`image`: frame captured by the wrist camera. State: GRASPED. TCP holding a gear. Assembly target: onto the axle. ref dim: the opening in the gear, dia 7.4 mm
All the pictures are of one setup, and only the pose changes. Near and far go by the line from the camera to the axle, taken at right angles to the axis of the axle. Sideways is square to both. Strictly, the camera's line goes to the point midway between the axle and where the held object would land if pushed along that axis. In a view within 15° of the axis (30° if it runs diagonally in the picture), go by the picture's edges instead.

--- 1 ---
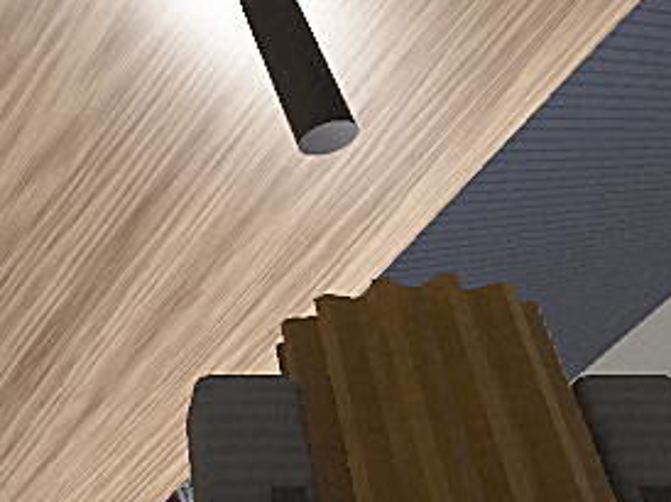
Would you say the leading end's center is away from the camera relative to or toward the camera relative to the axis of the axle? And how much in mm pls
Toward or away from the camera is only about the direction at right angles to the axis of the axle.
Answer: away, 12.4 mm
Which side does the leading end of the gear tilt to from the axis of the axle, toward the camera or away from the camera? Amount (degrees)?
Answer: away, 5 degrees
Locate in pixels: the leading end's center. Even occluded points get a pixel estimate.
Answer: [404, 332]
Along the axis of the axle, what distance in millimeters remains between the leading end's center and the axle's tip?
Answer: 16.6 mm

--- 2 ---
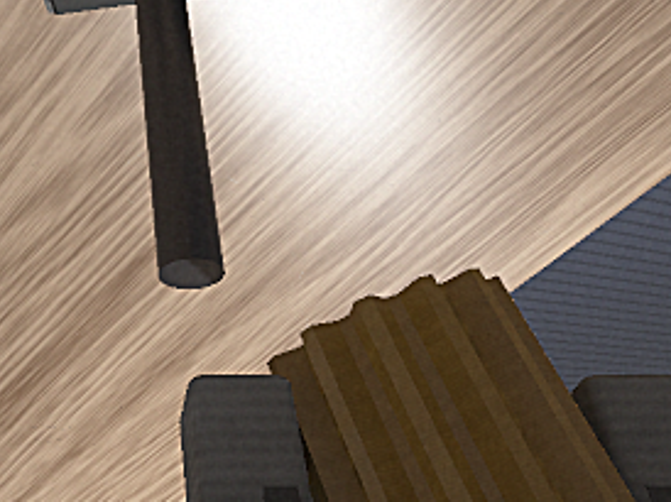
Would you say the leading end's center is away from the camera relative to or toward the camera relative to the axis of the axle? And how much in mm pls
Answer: away, 10.4 mm
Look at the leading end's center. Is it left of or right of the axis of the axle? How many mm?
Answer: right, 18.8 mm
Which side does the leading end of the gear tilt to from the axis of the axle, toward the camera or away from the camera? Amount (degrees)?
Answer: toward, 5 degrees
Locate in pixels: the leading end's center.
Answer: [382, 334]
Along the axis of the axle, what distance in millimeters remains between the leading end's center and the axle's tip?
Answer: 3.6 mm

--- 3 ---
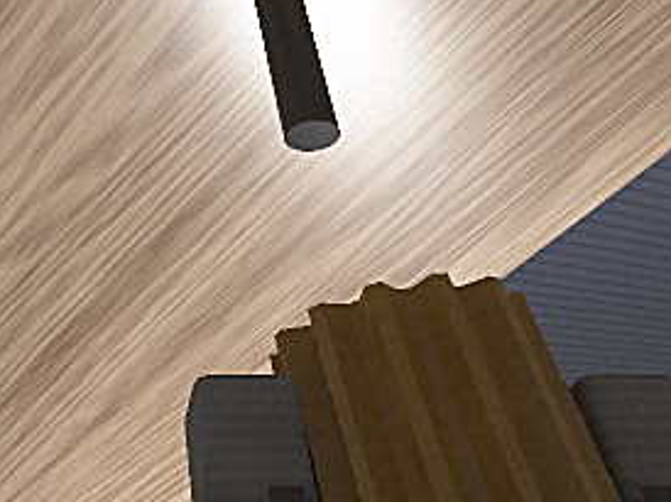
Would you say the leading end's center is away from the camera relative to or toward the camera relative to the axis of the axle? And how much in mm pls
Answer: away, 1.7 mm
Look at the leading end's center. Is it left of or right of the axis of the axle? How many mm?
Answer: right, 3.7 mm
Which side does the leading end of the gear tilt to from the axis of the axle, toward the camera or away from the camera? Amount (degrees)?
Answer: toward, 2 degrees
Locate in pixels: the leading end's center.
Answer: [396, 332]
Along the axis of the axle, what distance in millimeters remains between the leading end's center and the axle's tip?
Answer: 22.8 mm

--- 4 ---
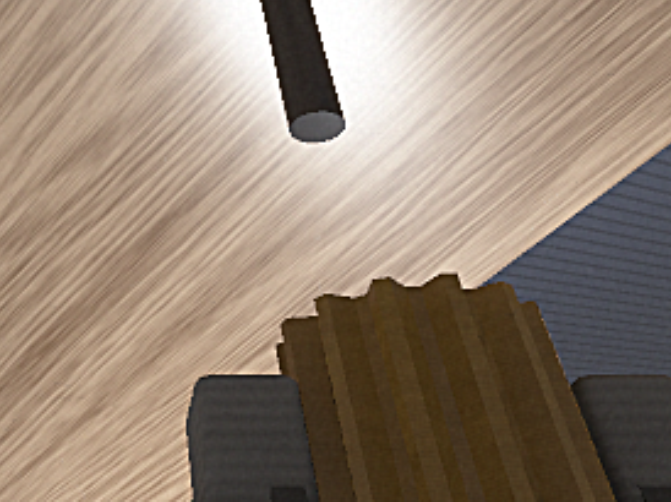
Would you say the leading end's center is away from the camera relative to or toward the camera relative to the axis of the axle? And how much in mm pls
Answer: away, 3.1 mm
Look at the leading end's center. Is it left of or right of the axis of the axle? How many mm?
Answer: right, 3.6 mm
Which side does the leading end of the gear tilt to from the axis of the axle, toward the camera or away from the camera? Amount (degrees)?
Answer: 0 degrees
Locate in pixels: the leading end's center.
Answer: [404, 332]
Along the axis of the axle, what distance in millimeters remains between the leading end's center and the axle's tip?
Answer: 23.2 mm

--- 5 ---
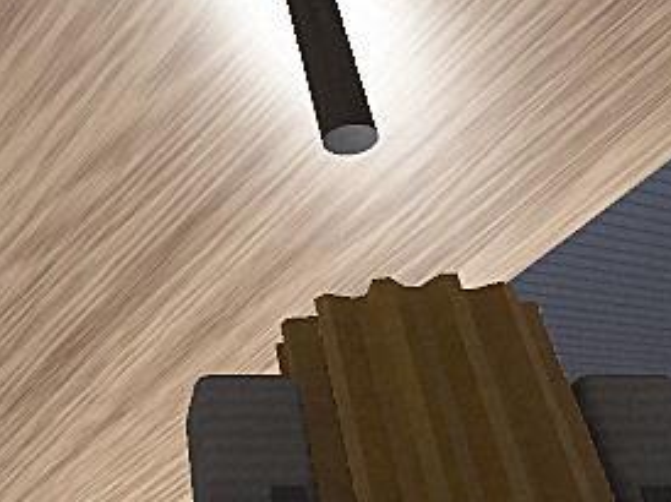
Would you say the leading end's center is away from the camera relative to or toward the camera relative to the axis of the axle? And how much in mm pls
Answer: 0.0 mm
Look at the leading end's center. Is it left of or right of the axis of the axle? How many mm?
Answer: 0.0 mm
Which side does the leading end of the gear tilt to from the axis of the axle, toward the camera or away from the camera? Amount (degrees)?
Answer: 0 degrees
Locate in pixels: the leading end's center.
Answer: [404, 332]
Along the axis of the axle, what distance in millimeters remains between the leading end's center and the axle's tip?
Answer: 22.5 mm

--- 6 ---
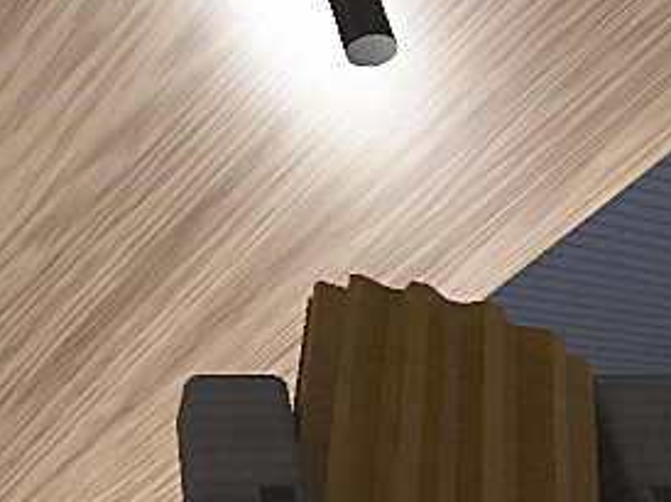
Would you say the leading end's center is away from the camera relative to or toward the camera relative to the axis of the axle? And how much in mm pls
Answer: away, 1.5 mm
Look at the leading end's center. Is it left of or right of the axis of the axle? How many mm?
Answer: left, 2.6 mm
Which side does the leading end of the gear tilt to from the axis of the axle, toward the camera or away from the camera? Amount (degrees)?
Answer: toward, 2 degrees
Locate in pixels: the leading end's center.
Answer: [441, 334]
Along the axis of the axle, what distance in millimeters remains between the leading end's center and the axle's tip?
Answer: 34.7 mm

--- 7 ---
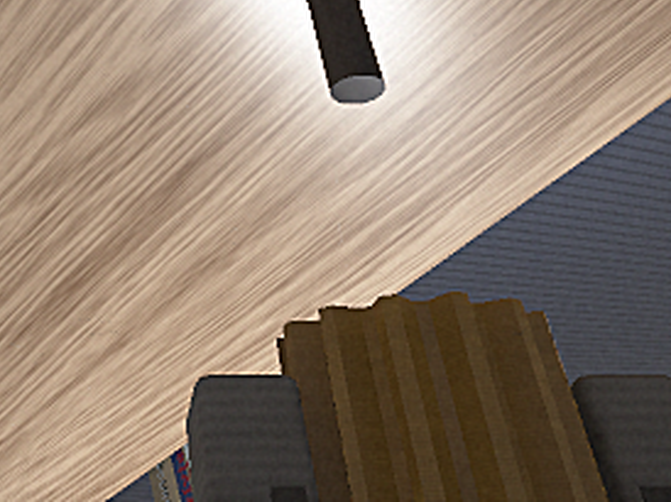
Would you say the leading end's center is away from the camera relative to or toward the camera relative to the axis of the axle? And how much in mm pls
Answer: 0.0 mm
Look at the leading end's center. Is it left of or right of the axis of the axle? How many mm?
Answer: left, 1.8 mm
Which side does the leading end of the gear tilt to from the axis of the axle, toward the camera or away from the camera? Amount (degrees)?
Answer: toward, 4 degrees
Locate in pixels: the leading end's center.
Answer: [407, 331]
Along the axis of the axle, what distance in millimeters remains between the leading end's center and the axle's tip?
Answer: 28.1 mm

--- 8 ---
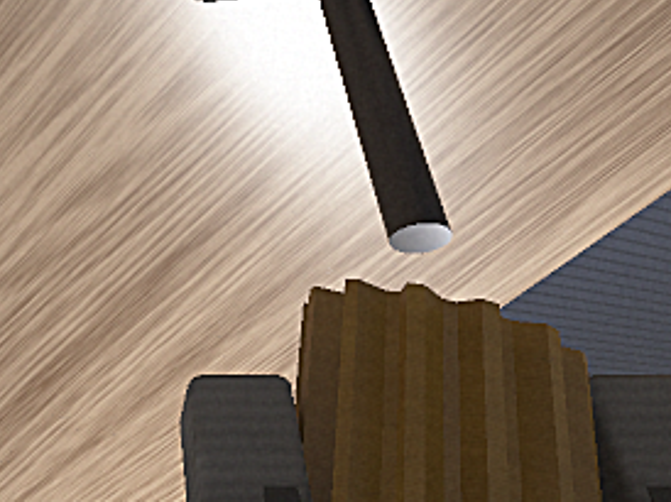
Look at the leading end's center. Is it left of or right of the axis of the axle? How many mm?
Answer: left, 1.4 mm
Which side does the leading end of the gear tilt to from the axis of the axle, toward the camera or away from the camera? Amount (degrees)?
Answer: toward, 2 degrees
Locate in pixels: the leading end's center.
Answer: [437, 333]
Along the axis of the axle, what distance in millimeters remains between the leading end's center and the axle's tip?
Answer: 9.9 mm
